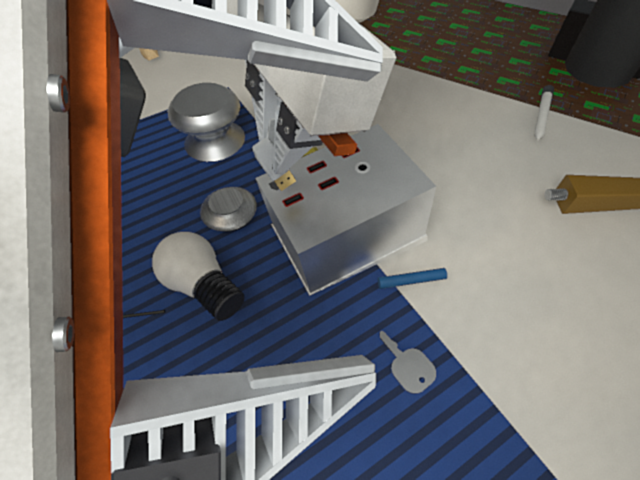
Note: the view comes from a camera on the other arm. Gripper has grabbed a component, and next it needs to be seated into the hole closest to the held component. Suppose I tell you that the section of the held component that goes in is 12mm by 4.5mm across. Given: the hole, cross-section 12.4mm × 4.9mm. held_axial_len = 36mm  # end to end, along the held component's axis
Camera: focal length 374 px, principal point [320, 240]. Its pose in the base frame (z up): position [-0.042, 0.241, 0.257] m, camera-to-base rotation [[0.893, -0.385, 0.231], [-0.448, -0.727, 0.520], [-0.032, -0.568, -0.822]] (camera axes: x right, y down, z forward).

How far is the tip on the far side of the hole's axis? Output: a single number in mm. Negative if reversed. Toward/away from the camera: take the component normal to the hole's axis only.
+3
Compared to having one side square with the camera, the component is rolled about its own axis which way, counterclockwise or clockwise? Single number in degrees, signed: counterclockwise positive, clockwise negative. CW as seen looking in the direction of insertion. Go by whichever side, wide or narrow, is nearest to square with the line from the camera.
+1
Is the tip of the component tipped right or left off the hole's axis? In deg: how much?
right, 14°
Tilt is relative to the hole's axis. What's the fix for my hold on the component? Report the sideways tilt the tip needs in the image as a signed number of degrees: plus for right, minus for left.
-14°
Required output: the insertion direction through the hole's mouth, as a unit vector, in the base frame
[0.09, 0.00, -1.00]
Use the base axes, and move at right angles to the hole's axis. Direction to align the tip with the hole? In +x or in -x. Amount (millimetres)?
0 mm
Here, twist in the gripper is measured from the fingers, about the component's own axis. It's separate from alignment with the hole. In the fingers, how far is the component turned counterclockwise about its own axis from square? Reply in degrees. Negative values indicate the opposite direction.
+1
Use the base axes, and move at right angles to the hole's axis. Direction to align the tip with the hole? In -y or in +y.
-y
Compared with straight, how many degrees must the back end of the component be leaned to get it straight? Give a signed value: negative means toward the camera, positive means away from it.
-8°
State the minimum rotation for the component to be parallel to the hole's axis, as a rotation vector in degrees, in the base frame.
[10, 12, 1]
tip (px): [287, 184]
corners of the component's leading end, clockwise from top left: [279, 187], [293, 177], [296, 181], [281, 191]
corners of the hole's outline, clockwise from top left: [283, 201], [299, 193], [302, 198], [286, 205]
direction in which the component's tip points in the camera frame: [0.37, 0.55, 0.75]
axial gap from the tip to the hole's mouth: 13 mm
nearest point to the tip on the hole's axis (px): [289, 187]
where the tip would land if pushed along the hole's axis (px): [291, 196]
